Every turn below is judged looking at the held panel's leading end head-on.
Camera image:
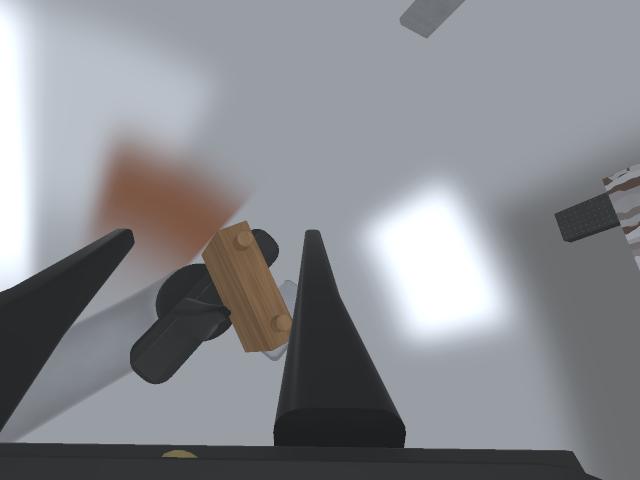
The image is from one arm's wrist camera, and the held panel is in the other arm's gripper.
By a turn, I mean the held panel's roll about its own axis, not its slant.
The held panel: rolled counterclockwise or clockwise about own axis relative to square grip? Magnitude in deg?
clockwise, 24 degrees
